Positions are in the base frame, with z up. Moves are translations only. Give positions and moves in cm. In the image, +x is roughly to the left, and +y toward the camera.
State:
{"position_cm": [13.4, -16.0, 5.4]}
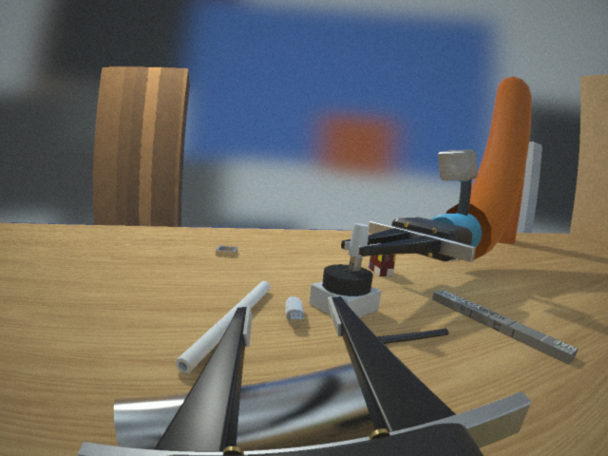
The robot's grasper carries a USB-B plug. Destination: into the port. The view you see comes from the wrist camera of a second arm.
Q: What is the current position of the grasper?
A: [13.4, -16.0, 5.4]
